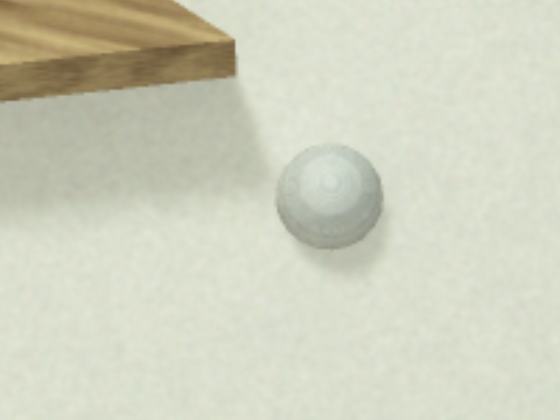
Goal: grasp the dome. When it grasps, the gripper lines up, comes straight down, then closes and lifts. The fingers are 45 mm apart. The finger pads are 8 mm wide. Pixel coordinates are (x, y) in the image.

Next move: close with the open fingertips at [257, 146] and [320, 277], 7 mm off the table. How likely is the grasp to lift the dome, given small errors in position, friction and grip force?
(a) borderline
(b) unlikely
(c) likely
b
